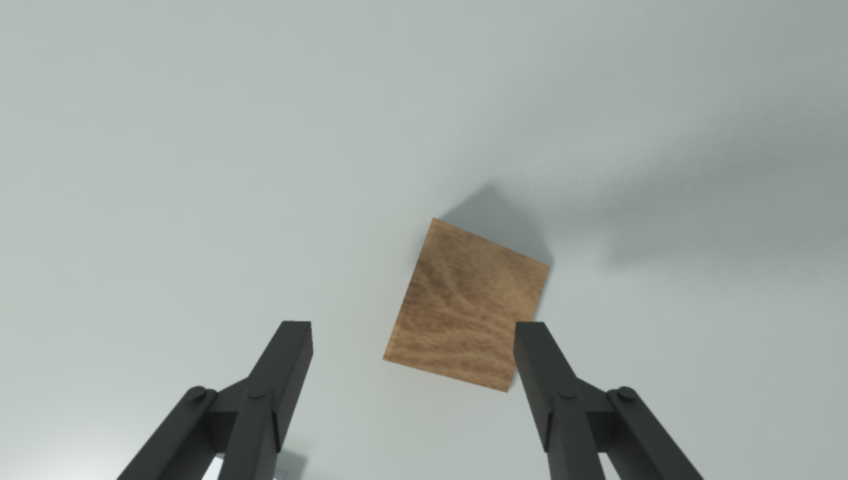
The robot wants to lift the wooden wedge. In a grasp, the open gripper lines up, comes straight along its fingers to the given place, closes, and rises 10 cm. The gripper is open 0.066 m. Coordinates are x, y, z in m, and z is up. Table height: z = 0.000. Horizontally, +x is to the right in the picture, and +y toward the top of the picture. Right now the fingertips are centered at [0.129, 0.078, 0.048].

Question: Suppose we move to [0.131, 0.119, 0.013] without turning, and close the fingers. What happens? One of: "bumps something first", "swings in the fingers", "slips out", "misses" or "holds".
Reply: slips out

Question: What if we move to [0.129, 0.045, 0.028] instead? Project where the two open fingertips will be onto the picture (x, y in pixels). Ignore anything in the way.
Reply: [322, 423] and [504, 423]

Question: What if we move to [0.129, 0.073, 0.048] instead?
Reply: [312, 353] and [514, 353]

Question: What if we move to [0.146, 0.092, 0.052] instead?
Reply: [365, 293] and [570, 294]

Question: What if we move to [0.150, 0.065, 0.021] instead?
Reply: [381, 362] and [554, 363]
